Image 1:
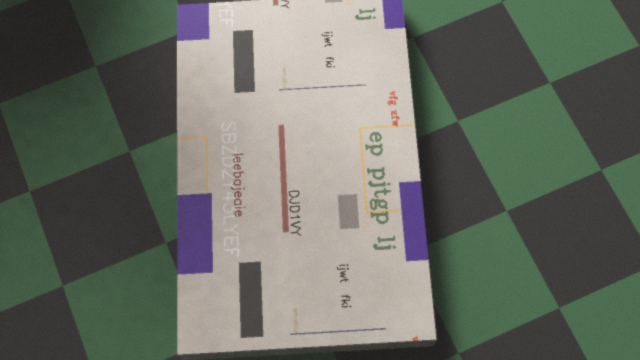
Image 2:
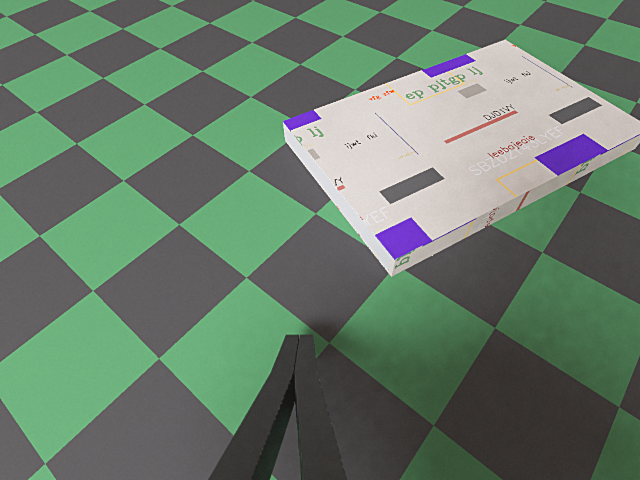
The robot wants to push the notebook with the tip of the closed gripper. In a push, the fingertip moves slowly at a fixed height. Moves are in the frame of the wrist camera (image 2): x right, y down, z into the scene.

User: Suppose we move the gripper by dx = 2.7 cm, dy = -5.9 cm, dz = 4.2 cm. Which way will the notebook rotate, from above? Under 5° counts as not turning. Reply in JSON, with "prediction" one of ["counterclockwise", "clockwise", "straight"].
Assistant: {"prediction": "clockwise"}

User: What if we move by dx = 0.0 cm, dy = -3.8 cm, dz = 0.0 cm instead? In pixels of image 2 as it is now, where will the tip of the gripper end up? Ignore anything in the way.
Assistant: (299, 229)

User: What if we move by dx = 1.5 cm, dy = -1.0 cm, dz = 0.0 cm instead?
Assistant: (347, 318)
